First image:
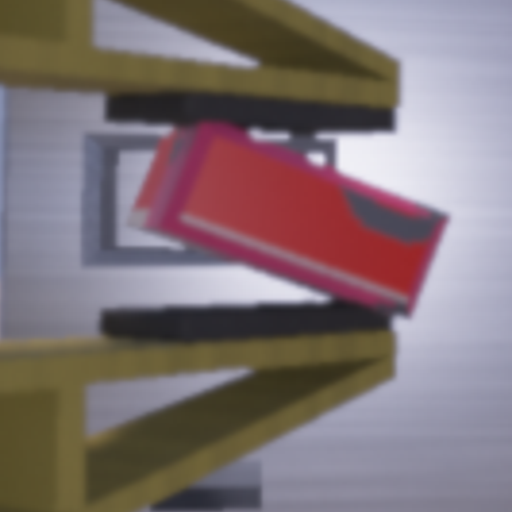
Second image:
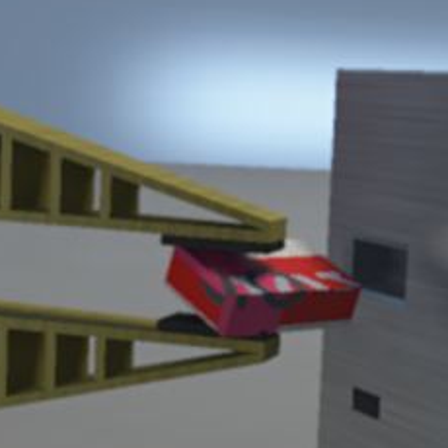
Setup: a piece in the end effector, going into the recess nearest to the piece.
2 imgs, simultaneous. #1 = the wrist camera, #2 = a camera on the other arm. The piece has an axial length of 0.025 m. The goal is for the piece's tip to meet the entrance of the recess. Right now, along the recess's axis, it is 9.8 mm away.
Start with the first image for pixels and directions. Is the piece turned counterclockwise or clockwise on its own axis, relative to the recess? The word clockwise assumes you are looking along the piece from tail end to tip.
Clockwise
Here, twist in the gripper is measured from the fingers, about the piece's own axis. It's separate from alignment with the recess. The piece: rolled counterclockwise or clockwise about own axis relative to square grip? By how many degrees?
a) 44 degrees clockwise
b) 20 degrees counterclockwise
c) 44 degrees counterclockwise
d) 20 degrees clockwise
d
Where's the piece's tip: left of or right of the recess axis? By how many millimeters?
Right, 3.2 mm
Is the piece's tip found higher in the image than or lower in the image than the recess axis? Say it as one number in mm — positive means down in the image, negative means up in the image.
1.2
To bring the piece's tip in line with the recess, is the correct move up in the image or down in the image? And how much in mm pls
Up, 1.2 mm
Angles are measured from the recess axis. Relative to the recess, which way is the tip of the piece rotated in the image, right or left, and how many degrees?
Left, 11 degrees
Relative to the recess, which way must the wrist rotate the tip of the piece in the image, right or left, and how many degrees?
Right, 11 degrees
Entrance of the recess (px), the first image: (211, 201)
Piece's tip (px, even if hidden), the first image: (249, 219)
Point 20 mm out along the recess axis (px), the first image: (187, 202)
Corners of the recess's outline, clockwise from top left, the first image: (99, 148), (322, 153), (320, 253), (97, 251)
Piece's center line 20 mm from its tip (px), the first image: (299, 220)
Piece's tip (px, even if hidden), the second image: (328, 281)
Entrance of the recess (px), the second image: (373, 269)
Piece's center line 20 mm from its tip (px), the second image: (220, 288)
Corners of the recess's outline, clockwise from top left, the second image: (347, 238), (403, 251), (400, 301), (345, 285)
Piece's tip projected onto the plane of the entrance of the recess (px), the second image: (384, 279)
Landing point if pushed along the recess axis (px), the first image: (256, 217)
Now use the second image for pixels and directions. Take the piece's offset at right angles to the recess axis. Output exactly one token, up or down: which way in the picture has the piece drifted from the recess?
down
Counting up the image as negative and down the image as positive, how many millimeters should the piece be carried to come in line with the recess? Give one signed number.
-1.7 mm
